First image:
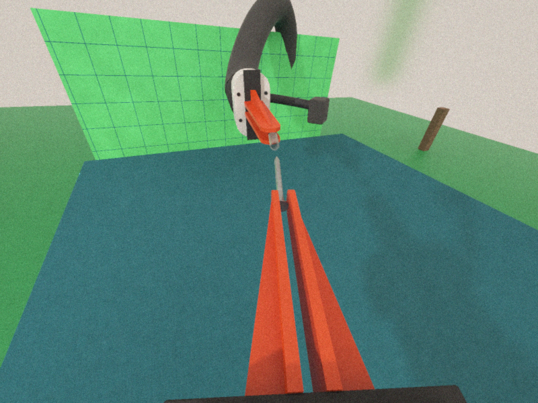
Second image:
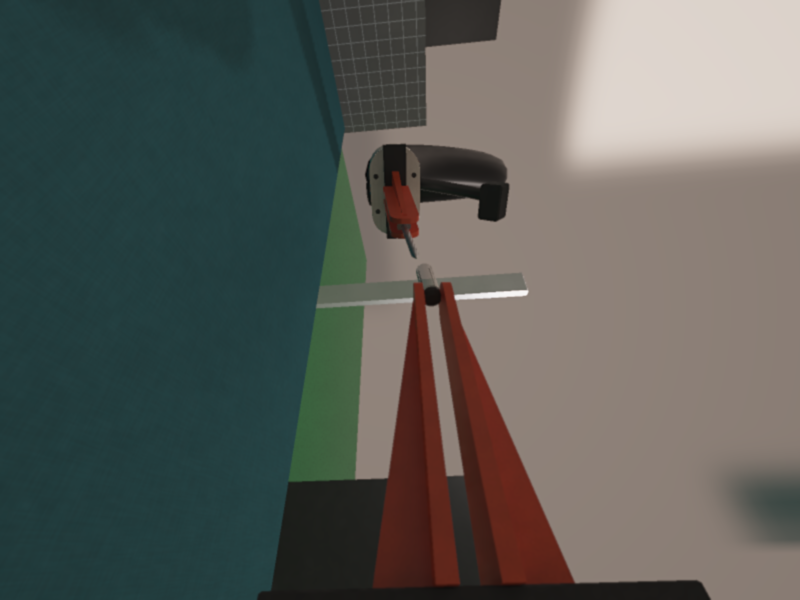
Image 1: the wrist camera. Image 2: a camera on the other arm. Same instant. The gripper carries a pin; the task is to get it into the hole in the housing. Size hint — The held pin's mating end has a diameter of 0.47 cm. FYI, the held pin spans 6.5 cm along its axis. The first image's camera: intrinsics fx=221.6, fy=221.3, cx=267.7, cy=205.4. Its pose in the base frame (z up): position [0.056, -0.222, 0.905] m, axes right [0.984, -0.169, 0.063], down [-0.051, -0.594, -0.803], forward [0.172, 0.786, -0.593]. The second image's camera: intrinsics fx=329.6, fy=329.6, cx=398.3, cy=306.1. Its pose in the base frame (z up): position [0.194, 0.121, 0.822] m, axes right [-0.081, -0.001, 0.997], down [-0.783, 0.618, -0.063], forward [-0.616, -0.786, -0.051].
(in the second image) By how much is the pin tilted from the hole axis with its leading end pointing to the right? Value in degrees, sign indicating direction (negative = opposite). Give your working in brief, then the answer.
Leading end at (416, 258)
50 mm back along its center line: (406, 232)
If it were straight, that would be at (408, 229)
The difference has a component of 3.0 px to the left
At about 1.44 px/mm, that's 3.0 / 1.44 = 2.1 mm
Its tail end leans asin(2.1 / 50) = 2° that way, so its leading end points to the right
=> 2

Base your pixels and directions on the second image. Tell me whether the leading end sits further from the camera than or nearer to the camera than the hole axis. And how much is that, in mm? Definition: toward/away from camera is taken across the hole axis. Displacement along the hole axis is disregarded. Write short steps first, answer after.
The second image: leading end at (416, 258), hole at (424, 271)
The first image: leading end at (276, 156), hole at (274, 146)
Let g be the gap along the axis, d the offset away from the second image's camera, and s the offset to the right in the second image
s ≈ -2.2 mm
In the second image it looks 8.1 mm out along the axis: 0.45 g - 0.89 d - 0.01 s = 8.1
In the first image it looks -0.1 mm across the axis (right is positive): -0.9 d + 0.44 s = -0.1
Solving: g = 16.0 mm, d = -1.0 mm
=> Nearer, 1.0 mm

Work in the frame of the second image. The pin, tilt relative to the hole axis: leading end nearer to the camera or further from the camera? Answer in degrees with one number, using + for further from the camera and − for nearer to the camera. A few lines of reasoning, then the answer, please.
Leading end at (416, 258)
50 mm back along its center line: (406, 232)
If it were straight, that would be at (408, 229)
The difference has a component of 2.3 px further from the camera
At about 1.38 px/mm, that's 2.3 / 1.38 = 1.7 mm
Its tail end leans asin(1.7 / 50) = 2° that way, so its leading end points nearer to the camera
=> -2
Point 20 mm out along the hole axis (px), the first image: (276, 156)
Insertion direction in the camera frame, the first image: [-0.06, -0.65, 0.75]
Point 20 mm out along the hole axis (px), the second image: (419, 256)
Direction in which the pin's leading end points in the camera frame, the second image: [0.09, 0.49, -0.87]
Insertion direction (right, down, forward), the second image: [0.06, 0.53, -0.85]
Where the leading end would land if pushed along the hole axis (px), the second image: (419, 270)
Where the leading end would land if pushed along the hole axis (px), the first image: (275, 148)
